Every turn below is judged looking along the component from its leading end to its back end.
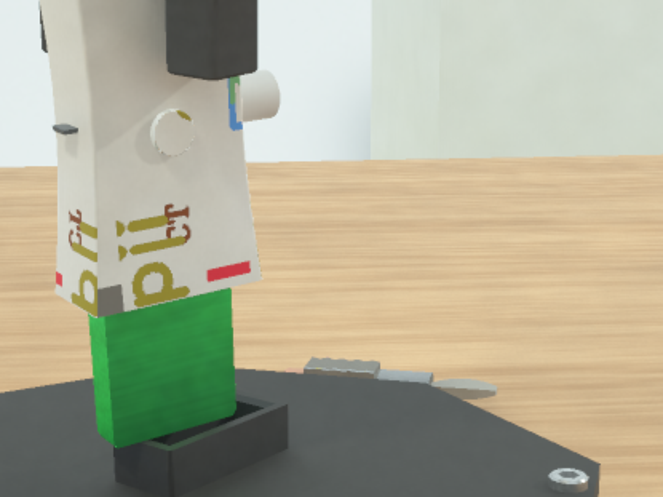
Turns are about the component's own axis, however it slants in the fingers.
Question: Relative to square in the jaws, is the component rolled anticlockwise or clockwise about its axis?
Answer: anticlockwise
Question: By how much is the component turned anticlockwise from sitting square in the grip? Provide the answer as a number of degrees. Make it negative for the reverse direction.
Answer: 18
